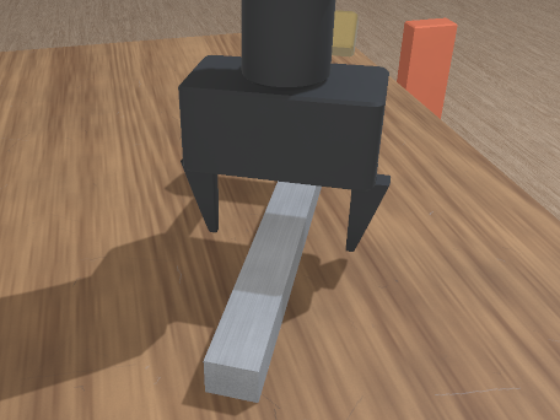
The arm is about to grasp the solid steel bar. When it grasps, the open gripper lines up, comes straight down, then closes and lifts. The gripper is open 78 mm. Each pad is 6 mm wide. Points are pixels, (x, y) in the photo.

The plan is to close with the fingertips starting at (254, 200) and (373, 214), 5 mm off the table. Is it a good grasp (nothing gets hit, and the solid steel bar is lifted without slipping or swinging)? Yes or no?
No
